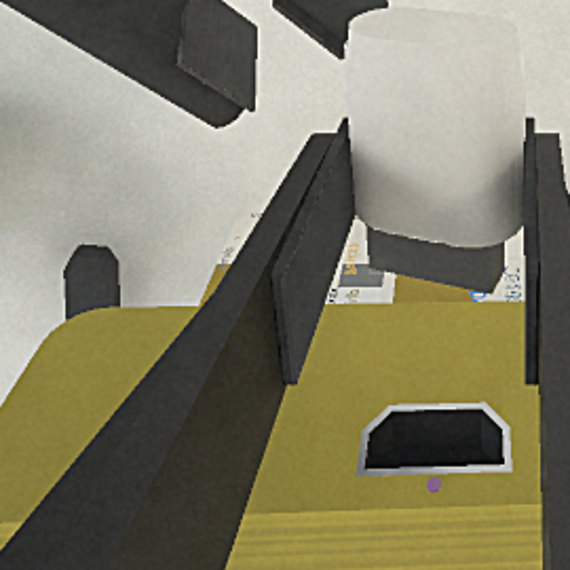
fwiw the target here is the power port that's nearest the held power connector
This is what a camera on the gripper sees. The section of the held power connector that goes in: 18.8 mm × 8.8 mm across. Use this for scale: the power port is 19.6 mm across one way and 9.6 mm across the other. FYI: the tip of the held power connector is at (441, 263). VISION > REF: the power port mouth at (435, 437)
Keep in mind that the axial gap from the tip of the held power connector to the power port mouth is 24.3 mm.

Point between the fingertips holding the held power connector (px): (440, 160)
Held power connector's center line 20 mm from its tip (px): (436, 140)
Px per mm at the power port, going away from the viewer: 6.0
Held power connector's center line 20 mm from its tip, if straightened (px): (441, 144)
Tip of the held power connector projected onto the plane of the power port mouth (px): (441, 389)

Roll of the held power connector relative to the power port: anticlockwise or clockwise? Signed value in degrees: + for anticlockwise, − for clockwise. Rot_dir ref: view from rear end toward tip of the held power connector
-21

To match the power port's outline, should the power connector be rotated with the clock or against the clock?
against

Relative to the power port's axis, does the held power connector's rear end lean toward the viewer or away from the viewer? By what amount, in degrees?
Away, 3 degrees

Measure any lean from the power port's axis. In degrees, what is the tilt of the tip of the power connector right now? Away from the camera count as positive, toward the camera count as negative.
-3°

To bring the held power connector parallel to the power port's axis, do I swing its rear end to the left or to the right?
Right

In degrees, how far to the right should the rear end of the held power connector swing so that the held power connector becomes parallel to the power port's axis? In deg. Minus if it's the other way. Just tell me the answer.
2

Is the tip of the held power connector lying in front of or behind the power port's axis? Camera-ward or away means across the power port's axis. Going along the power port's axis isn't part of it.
Behind
